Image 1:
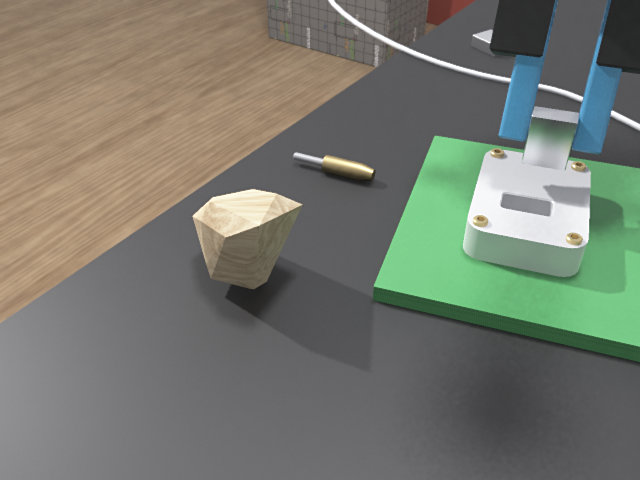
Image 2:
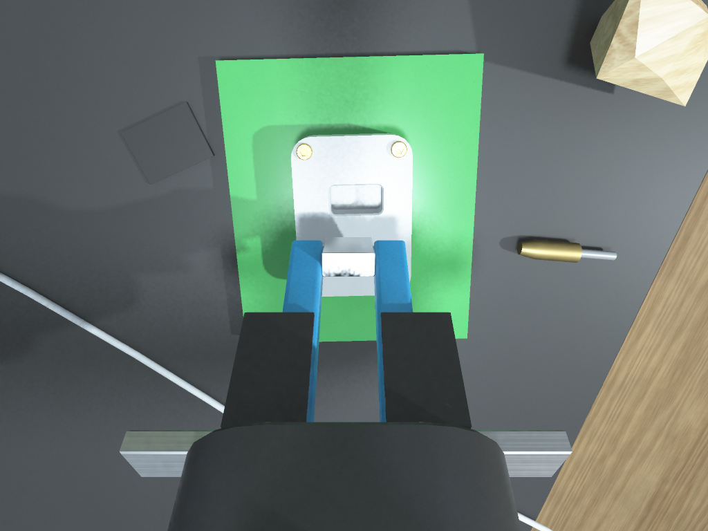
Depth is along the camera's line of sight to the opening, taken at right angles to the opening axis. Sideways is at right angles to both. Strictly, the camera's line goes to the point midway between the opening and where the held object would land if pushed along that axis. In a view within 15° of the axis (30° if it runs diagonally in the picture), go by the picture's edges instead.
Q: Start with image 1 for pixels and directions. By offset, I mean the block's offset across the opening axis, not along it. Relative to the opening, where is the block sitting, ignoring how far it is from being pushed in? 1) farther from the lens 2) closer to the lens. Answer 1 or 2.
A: 1
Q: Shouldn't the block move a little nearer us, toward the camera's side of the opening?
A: Yes
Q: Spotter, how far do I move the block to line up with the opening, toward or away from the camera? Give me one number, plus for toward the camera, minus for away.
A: +17 mm
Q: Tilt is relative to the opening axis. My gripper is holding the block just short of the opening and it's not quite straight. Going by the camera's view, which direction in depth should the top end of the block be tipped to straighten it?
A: Away from the camera
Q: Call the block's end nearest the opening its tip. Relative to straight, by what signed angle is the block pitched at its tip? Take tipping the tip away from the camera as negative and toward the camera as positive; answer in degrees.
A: -1.8°
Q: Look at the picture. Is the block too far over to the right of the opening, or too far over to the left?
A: right
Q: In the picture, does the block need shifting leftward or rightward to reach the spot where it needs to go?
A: It needs shifting leftward.
